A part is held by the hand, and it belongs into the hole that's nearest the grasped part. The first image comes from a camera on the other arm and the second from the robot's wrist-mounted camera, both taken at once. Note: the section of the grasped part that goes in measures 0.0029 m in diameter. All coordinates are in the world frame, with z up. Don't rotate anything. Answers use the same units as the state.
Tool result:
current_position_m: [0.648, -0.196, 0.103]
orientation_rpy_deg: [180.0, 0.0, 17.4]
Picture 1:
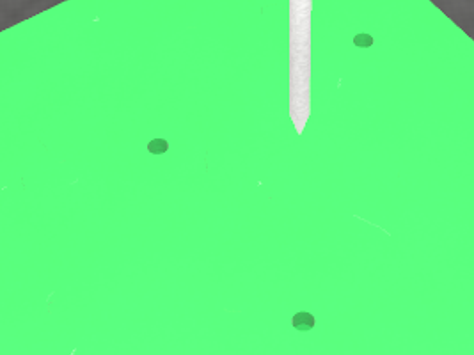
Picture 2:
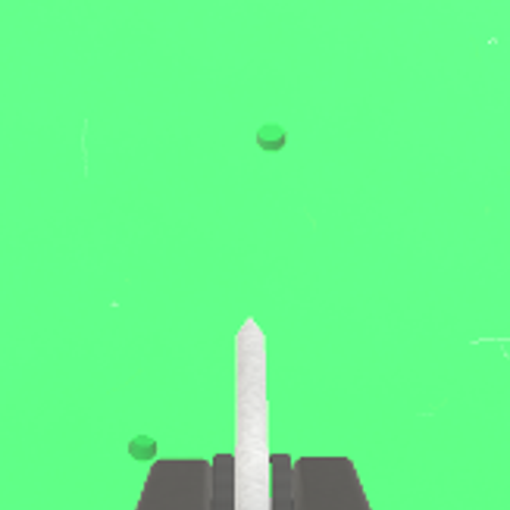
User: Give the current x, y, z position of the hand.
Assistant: [0.648, -0.196, 0.103]
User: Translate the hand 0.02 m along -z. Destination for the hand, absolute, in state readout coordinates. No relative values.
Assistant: [0.648, -0.196, 0.083]
